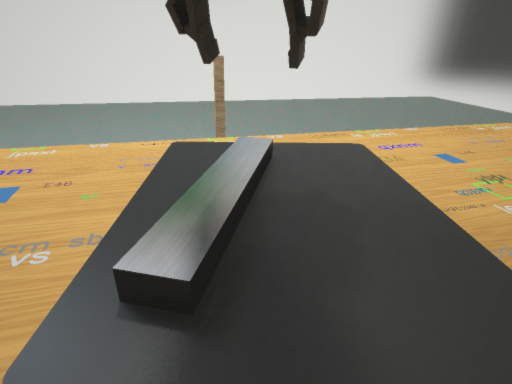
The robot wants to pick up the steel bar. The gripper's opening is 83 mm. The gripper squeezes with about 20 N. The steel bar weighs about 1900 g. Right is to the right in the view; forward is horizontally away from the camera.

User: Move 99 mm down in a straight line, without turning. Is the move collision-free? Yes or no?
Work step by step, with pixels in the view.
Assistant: Path of the gripper's tip: [252, 60] to [250, 155]
Height above the table: 113 mm to 14 mm
Nothing is in the way.
Answer: Yes
